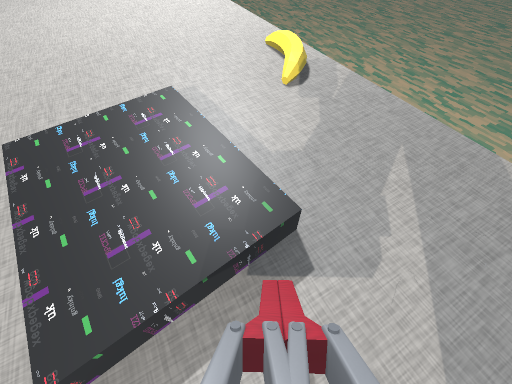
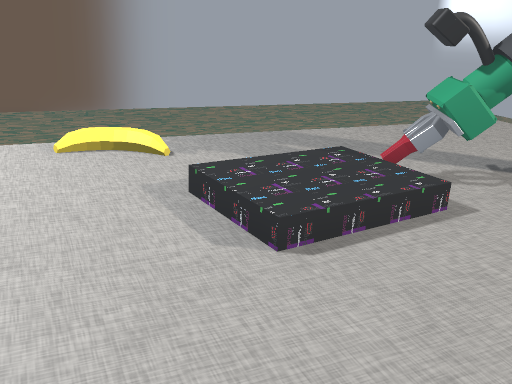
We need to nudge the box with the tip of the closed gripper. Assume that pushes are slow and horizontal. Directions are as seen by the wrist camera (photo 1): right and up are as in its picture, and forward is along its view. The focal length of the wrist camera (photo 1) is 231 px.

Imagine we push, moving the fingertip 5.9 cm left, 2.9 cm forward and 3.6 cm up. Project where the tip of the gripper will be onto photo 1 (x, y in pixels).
(191, 224)

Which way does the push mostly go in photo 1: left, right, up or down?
left

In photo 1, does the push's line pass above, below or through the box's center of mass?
Through it

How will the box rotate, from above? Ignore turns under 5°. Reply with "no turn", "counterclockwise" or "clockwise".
no turn
